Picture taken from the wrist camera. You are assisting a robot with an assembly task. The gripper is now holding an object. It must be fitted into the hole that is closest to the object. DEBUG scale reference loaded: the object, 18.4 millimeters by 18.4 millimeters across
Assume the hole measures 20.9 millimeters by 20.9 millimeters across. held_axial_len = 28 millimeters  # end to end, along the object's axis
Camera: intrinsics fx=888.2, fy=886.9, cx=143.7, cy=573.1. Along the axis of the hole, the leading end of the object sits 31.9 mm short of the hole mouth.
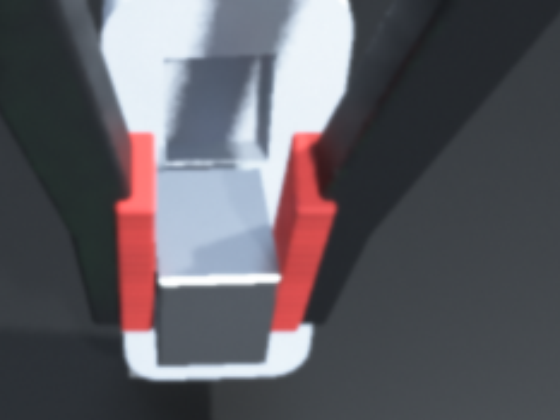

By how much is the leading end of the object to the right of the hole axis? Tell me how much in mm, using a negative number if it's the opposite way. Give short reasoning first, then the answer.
Leading end at (201, 215), hole at (218, 112)
Gap along the axis ≈ 31.9 mm
Pushed straight in, it lands at (195, 119)
Its miss has a component of 22.9 px to the left
Scale that way ≈ 5.16 px/mm
Offset = 22.9 / 5.16 = 4.4 mm
Answer: -4.4
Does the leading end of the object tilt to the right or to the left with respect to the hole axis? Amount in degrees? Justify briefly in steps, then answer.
Leading end at (201, 215)
20 mm back along its center line: (211, 294)
If it were straight, that would be at (206, 288)
The difference has a component of 4.8 px to the right
At about 6.16 px/mm, that's 4.8 / 6.16 = 0.8 mm
Its rear end leans asin(0.8 / 20) = 2° that way, so its leading end points to the left
Answer: 2° left
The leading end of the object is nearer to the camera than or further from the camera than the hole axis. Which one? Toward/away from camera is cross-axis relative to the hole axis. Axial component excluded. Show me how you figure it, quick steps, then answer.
Leading end at (201, 215), hole at (218, 112)
Gap along the axis ≈ 31.9 mm
Pushed straight in, it lands at (195, 119)
Its miss has a component of 3.7 px further from the camera
Scale that way ≈ 5.05 px/mm
Offset = 3.7 / 5.05 = 0.7 mm
Answer: Further
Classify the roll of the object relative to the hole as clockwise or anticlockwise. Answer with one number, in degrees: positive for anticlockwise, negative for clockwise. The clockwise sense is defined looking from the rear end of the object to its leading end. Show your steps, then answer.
Across its leading end, its midline runs from (152, 217) to (251, 214)
Matched to the hole, that would run from (152, 219) to (251, 212)
So it's rolled about 3° clockwise
Answer: -3
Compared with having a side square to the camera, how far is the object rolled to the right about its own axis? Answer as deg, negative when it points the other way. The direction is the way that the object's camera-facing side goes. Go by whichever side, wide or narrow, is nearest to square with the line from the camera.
9
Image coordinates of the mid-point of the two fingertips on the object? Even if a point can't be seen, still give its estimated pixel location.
(209, 298)
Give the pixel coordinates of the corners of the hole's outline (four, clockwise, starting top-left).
(163, 59), (276, 53), (268, 161), (165, 165)
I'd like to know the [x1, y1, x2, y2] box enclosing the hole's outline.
[163, 53, 276, 165]
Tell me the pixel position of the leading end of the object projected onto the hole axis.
(226, 209)
